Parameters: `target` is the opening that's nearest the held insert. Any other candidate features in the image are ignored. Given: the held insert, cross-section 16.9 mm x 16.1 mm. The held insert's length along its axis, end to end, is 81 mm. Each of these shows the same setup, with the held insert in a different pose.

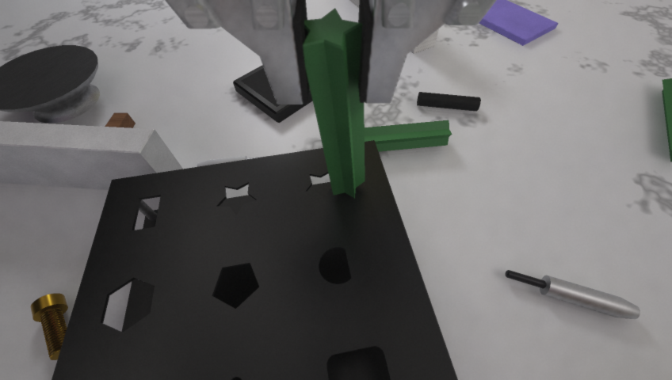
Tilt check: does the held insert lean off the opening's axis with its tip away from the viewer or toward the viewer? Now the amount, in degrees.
away, 6°

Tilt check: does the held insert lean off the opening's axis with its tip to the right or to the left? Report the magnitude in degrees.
right, 4°

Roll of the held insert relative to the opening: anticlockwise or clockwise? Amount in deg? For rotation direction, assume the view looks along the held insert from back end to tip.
anticlockwise, 14°

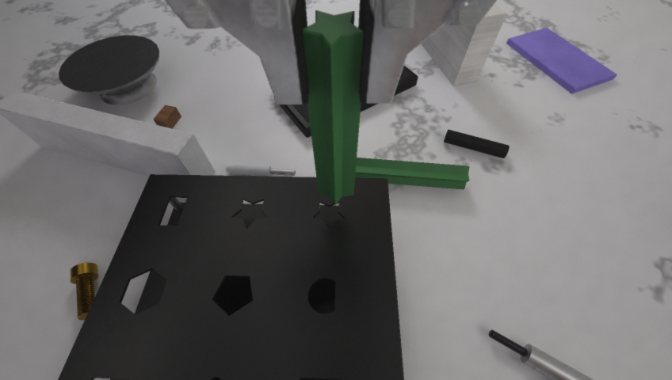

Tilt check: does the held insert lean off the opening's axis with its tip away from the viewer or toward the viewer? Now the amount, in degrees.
away, 2°

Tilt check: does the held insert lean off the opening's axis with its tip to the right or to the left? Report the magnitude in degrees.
0°

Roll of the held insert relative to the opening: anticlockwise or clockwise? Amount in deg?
clockwise, 2°
